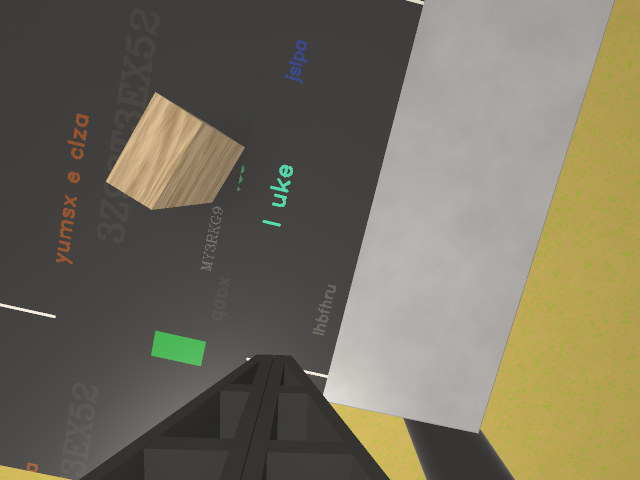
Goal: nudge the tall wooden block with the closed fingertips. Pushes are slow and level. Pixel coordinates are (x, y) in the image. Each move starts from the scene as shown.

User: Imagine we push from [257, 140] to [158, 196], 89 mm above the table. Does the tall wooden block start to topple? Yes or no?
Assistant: Yes

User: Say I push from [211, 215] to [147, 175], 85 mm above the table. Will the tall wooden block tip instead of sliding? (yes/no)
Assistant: yes
